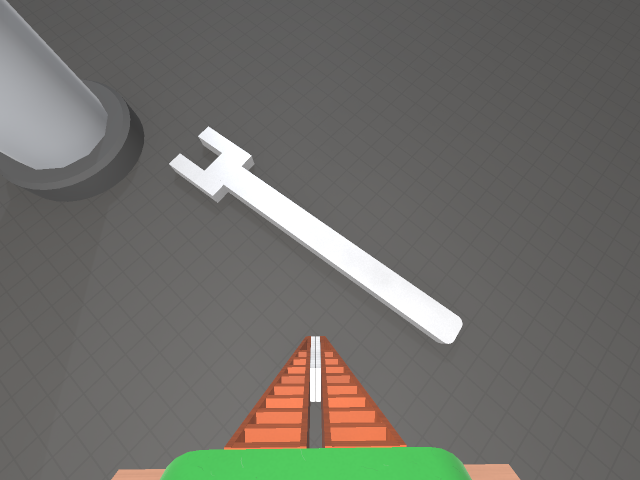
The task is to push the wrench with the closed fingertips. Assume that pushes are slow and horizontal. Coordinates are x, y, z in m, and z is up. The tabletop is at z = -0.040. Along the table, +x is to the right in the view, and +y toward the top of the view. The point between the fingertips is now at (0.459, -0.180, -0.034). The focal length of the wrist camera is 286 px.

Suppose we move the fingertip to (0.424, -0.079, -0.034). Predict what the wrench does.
It slides, and turns clockwise by about 10° (seen from above).

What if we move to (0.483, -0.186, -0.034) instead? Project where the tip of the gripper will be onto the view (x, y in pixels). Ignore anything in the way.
(356, 361)

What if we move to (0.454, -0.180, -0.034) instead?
(306, 350)

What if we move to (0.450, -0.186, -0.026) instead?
(297, 362)
